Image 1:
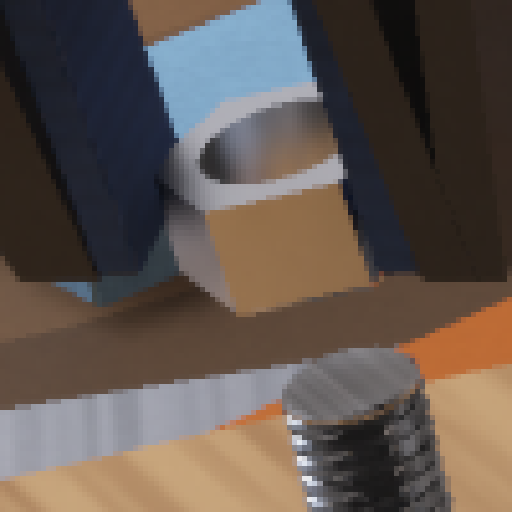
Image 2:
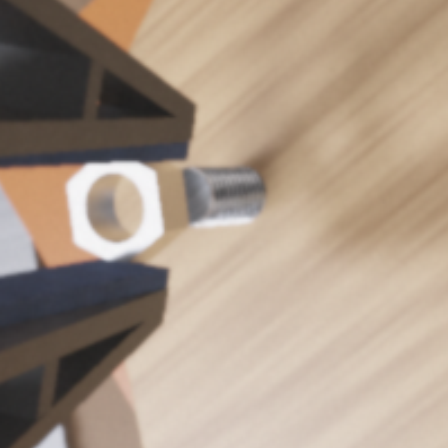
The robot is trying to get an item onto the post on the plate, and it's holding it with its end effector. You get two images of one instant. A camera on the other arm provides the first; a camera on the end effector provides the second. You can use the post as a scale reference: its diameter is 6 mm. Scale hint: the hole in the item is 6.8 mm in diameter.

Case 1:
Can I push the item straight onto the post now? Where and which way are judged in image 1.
No. Swing the item's back end 4° to the right, pivoting on its leading end. Shift the item 1.3 mm nearer to the camera. Then push it straight on.
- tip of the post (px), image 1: [349, 381]
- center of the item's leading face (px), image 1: [314, 248]
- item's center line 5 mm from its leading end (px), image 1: [280, 143]
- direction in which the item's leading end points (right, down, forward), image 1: [0.21, 0.88, 0.43]
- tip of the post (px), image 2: [187, 196]
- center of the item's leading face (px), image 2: [144, 202]
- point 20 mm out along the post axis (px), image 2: [65, 201]
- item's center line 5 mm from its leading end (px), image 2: [115, 207]
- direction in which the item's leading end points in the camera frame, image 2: [0.38, -0.06, 0.92]
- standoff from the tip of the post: 5.7 mm
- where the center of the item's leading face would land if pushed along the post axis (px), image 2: [176, 201]
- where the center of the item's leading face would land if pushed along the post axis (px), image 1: [343, 367]
